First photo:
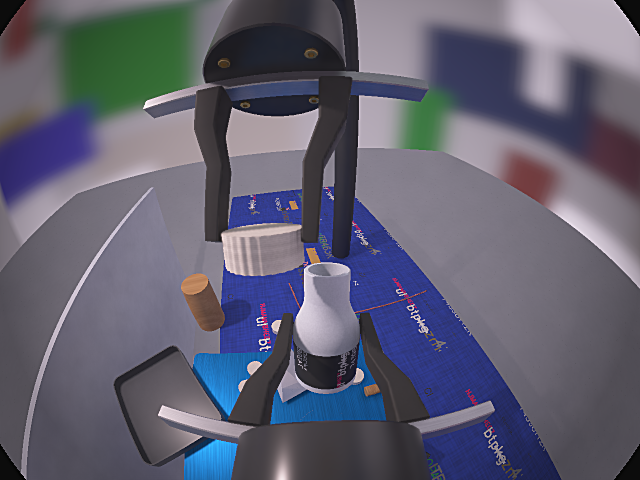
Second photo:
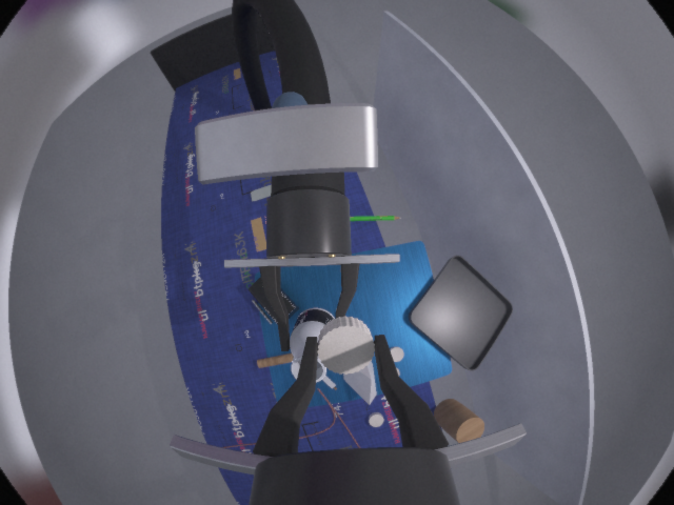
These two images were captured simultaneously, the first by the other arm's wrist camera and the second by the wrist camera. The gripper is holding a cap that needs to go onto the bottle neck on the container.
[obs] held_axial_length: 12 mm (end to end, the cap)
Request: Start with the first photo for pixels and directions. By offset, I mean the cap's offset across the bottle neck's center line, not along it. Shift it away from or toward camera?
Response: Away
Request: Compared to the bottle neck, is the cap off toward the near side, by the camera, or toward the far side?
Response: Toward the near side, 26 mm.
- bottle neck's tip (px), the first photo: (327, 269)
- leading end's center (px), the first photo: (265, 262)
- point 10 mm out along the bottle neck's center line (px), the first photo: (327, 249)
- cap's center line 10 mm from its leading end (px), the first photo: (262, 235)
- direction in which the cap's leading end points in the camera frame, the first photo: [0.04, 0.98, 0.21]
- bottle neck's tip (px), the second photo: (308, 370)
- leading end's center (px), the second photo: (344, 340)
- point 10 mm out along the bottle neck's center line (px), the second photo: (306, 379)
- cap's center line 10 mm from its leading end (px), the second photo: (346, 349)
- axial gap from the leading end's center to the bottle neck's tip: 12 mm
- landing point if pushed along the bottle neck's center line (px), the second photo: (344, 330)
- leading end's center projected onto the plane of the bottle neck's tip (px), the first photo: (267, 293)
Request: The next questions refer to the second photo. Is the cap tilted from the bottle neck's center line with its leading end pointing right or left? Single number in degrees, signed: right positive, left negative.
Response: -2.1
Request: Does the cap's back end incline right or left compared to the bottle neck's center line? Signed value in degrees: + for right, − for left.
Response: 2.1
